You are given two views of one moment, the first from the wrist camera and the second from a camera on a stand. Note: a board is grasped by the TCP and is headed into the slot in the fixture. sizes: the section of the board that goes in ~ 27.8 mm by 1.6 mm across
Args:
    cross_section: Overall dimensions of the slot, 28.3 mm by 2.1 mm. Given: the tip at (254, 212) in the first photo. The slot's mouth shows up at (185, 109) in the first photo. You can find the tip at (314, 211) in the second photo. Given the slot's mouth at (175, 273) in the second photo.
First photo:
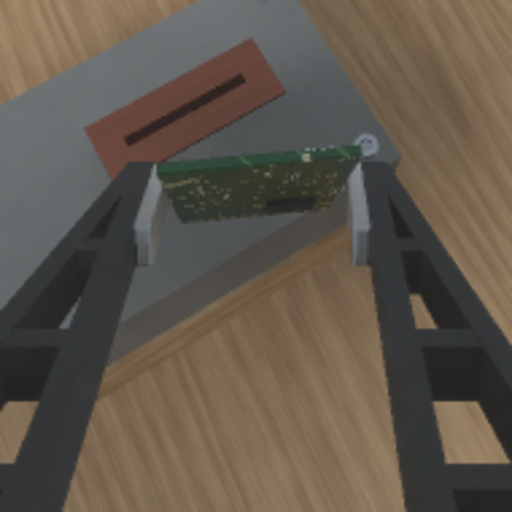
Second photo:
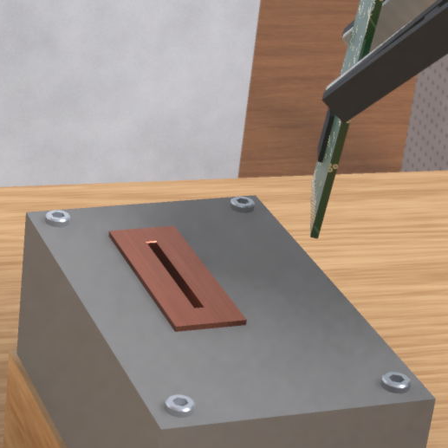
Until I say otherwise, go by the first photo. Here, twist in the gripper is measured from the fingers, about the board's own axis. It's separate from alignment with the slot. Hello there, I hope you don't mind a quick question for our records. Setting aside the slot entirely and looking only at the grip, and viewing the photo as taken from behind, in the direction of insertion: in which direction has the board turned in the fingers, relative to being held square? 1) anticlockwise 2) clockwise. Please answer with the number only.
1
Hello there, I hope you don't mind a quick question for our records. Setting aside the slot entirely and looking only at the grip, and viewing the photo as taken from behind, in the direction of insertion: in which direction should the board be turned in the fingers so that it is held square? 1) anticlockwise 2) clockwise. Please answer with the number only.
2
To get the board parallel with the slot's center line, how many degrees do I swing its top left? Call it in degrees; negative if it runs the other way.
1
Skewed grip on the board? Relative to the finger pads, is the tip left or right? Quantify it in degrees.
left, 3°
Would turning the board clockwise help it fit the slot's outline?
No.
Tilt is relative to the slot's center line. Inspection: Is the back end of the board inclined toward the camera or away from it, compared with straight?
The back end is inclined 6° toward the camera.
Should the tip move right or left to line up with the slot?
left
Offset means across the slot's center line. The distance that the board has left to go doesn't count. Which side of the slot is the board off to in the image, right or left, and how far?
Right, 8 mm
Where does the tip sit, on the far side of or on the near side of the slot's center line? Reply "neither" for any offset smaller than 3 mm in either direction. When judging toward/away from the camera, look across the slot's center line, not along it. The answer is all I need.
near side
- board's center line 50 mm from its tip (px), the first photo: (259, 165)
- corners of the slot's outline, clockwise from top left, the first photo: (124, 138), (240, 73), (245, 81), (128, 146)
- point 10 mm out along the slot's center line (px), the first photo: (180, 92)
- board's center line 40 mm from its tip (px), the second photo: (363, 28)
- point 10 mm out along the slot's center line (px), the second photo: (179, 229)
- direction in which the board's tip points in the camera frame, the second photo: [-0.17, 0.88, 0.44]
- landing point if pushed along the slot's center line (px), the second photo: (306, 260)
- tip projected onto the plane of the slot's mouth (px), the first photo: (256, 226)
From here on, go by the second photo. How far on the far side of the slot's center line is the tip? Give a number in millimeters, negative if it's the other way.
13
